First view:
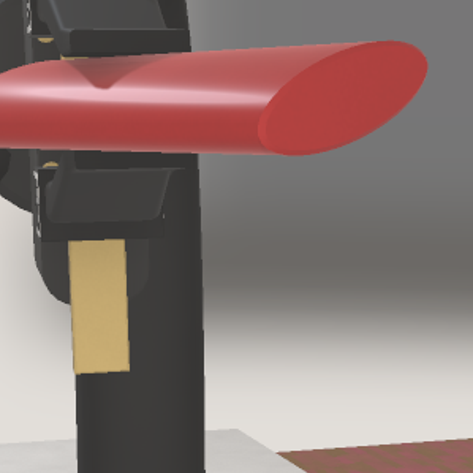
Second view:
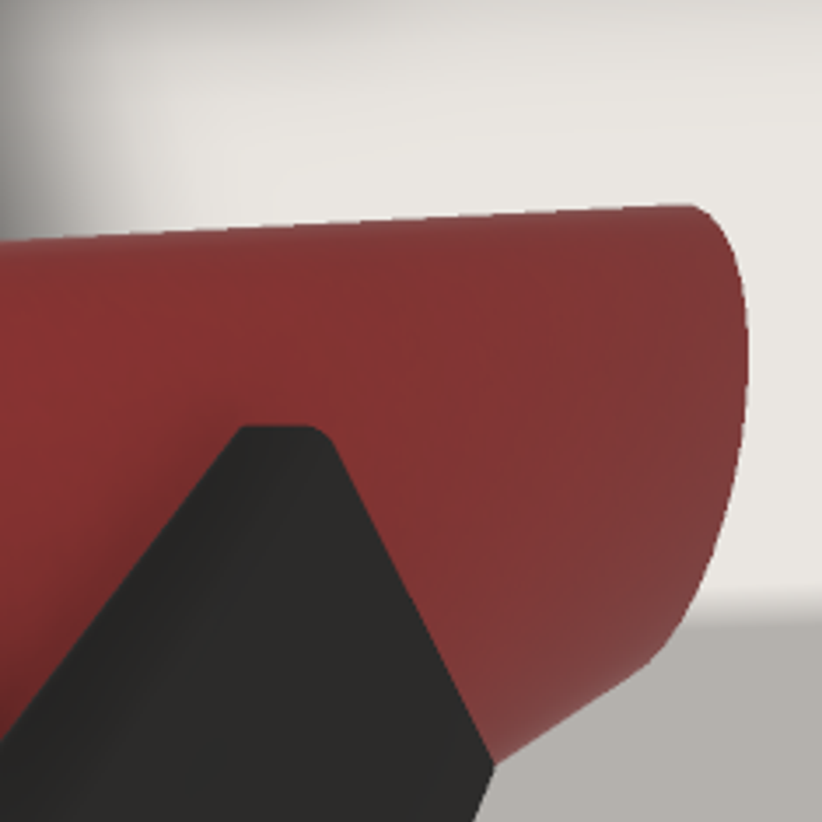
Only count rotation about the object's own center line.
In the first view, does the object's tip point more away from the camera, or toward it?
toward

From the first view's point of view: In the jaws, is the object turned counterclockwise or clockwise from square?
counterclockwise

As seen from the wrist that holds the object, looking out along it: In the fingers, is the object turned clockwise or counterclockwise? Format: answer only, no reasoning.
clockwise

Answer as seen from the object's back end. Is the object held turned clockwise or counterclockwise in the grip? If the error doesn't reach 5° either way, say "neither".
clockwise

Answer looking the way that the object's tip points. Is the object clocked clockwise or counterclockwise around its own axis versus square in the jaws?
clockwise
